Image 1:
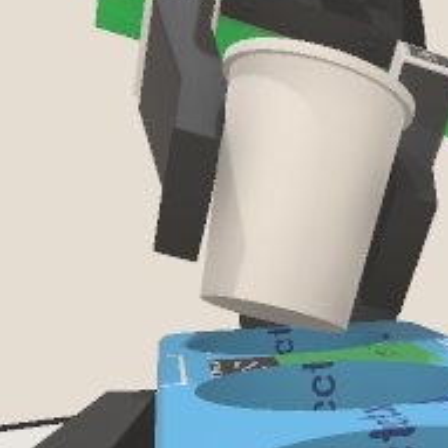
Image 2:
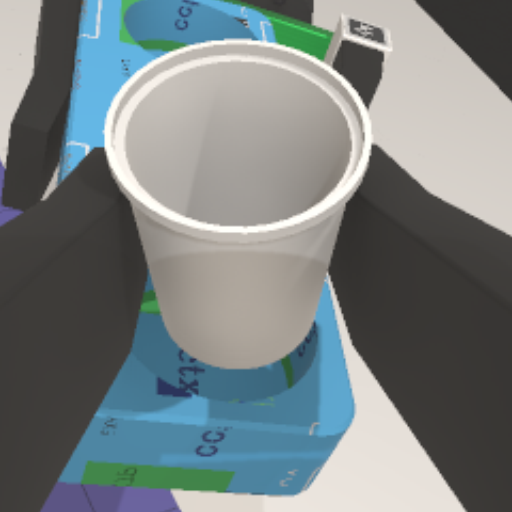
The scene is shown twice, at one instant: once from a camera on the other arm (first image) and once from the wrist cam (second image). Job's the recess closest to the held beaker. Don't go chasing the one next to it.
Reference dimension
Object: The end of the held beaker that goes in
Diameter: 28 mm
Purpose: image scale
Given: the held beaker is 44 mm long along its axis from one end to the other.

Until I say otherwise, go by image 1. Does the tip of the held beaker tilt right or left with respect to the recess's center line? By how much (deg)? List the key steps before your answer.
Tip at (273, 314)
30 mm back along its center line: (305, 158)
If it were straight, that would be at (261, 146)
The difference has a component of 44.1 px right
At about 5.47 px/mm, that's 44.1 / 5.47 = 8.1 mm
Its back end leans asin(8.1 / 30) = 16° that way, so its tip points left
Answer: Left, 16°
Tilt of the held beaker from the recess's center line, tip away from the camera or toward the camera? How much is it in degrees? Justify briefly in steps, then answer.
If it were straight, the held beaker would be seen about 84° from end-on
It's seen about 96° from end-on
Its back end leans 96 - 84 = 12° away from the camera, so its tip points toward the camera
Answer: Toward, 12°
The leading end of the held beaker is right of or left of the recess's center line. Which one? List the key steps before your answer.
Tip at (273, 314), recess at (288, 339)
Gap along the axis ≈ 4.8 mm
Pushed straight in, it lands at (275, 340)
Its miss has a component of 13.1 px left
Scale that way ≈ 5.25 px/mm
Offset = 13.1 / 5.25 = 2.5 mm
Answer: Left
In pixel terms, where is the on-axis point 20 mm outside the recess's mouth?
(281, 231)
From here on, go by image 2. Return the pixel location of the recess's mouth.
(218, 313)
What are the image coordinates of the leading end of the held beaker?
(238, 299)
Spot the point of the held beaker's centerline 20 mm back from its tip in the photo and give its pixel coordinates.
(238, 232)
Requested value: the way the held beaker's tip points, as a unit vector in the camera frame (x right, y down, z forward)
[-0.04, 0.58, 0.81]
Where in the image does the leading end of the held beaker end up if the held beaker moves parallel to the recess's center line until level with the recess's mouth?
(231, 317)
